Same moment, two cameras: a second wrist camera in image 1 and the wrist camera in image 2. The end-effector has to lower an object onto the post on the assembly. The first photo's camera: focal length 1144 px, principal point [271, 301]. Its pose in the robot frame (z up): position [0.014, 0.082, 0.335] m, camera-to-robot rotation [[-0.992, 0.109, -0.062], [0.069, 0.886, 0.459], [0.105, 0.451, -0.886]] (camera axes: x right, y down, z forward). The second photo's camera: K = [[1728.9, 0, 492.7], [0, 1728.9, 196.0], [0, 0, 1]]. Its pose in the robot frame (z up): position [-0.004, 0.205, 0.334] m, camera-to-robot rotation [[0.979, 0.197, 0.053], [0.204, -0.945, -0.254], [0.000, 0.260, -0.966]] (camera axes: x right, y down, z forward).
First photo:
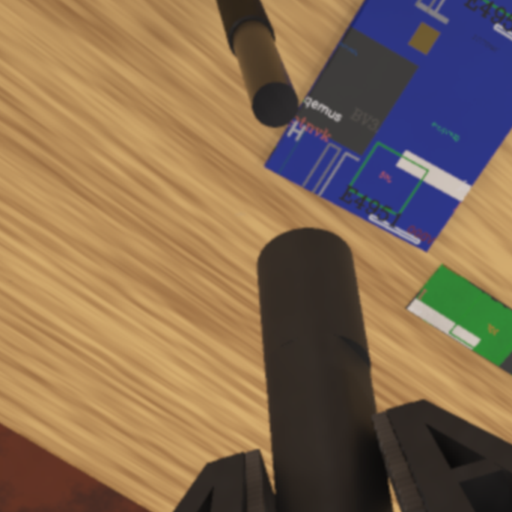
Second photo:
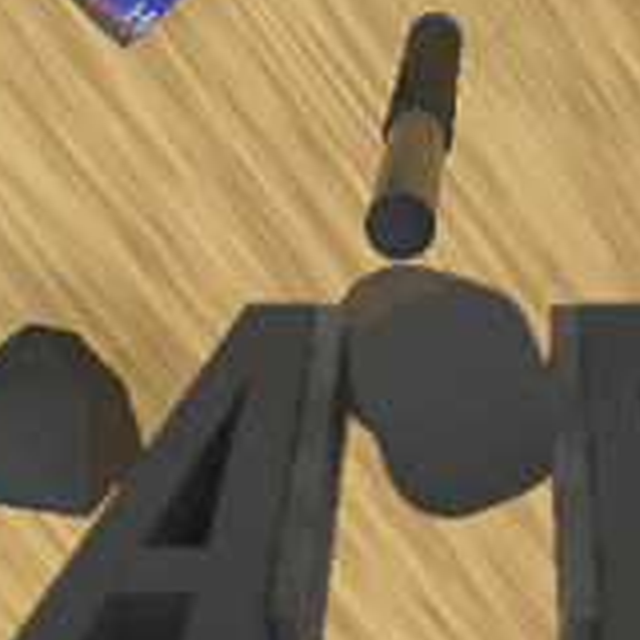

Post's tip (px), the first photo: [275, 105]
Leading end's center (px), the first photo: [304, 263]
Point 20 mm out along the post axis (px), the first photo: [288, 140]
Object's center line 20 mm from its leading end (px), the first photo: [317, 366]
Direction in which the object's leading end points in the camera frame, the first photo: [-0.06, -0.69, 0.72]
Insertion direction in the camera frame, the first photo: [-0.10, -0.45, 0.89]
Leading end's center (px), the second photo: [405, 341]
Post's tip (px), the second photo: [400, 226]
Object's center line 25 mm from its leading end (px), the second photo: [427, 365]
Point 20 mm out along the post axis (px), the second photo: [390, 277]
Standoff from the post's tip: 55.5 mm
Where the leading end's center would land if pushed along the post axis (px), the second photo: [427, 184]
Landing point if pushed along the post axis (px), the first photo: [265, 136]

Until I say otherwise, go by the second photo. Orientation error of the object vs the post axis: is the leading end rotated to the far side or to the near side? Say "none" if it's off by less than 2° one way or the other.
Far side

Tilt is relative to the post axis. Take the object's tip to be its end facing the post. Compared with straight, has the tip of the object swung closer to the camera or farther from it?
farther

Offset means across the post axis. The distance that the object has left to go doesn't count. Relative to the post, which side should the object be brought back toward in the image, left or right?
Left

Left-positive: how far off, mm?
-2.4 mm

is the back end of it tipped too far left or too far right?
right

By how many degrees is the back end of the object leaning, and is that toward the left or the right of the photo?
4°, toward the right.

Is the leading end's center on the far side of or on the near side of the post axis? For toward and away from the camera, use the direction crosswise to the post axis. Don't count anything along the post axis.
Near side

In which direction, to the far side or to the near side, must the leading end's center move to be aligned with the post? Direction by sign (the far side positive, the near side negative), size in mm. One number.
5.8
